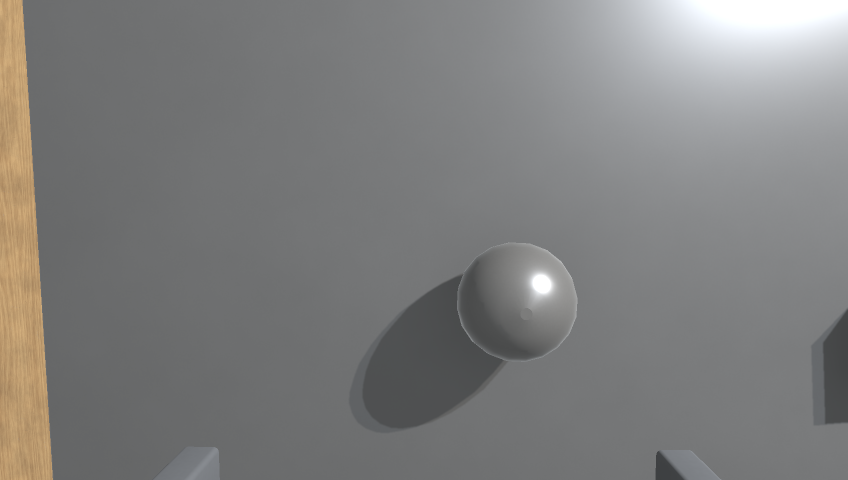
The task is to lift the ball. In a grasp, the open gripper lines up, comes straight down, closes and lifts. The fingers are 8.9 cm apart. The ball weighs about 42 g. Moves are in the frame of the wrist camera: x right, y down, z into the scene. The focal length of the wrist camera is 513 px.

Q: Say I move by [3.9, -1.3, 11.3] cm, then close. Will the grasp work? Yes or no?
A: Yes
